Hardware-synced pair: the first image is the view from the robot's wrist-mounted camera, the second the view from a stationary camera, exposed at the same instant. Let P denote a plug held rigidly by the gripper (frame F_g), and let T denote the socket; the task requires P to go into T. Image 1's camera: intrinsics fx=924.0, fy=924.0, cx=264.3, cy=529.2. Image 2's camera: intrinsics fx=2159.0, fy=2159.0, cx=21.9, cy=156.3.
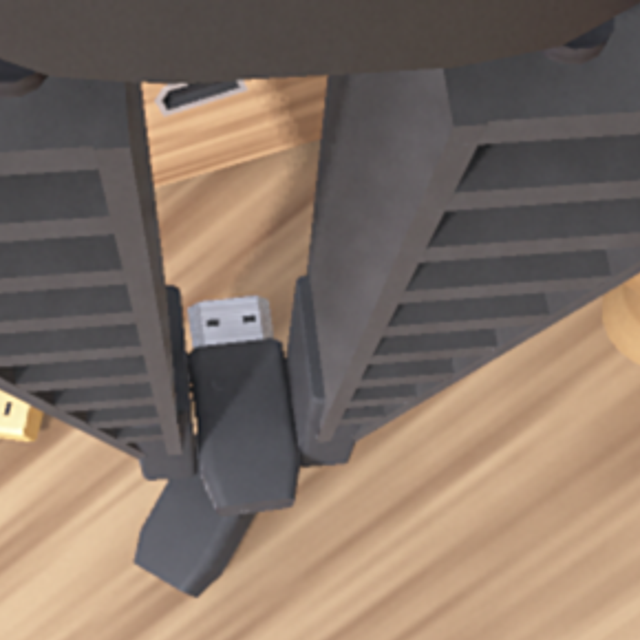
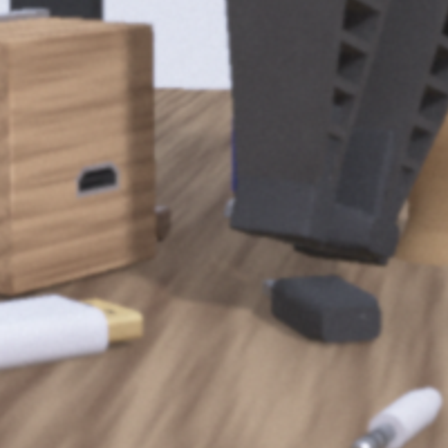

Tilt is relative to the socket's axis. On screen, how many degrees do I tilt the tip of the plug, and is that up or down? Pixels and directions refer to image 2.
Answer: 3°, down
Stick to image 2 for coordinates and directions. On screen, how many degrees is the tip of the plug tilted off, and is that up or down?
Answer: 3°, up
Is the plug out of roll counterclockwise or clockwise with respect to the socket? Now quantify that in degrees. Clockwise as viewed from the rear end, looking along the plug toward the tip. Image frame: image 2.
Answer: clockwise, 20°
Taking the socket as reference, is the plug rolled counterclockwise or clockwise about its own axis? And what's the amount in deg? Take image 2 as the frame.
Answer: clockwise, 20°
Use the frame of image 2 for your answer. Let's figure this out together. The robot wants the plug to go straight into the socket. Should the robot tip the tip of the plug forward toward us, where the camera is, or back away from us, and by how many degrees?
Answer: Back away from us, 2 degrees.
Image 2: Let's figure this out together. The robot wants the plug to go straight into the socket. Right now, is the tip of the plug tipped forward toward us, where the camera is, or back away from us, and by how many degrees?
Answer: Forward toward us, 2 degrees.
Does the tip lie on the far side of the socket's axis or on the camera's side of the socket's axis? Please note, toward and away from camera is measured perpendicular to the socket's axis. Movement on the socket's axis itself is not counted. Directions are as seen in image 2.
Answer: far side
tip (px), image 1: (227, 303)
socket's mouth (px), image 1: (198, 90)
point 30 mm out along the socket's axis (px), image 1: (213, 237)
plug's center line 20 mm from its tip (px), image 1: (243, 412)
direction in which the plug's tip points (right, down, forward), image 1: [-0.14, -0.97, 0.21]
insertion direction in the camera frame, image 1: [-0.10, -0.96, 0.26]
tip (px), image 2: (241, 211)
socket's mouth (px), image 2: (97, 178)
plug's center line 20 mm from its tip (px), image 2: (317, 225)
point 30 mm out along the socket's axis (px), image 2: (201, 190)
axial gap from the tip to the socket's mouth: 40.8 mm
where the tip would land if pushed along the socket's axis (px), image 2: (98, 195)
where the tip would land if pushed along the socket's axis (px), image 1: (207, 104)
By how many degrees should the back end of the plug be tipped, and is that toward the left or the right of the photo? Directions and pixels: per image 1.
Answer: 2°, toward the left.
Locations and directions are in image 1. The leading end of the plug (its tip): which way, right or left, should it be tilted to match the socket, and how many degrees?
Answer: Right, 2°
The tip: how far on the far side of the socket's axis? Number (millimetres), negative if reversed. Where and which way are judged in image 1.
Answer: 3.7
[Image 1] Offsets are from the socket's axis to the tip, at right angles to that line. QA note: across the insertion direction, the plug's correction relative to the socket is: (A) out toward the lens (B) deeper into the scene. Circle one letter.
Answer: A
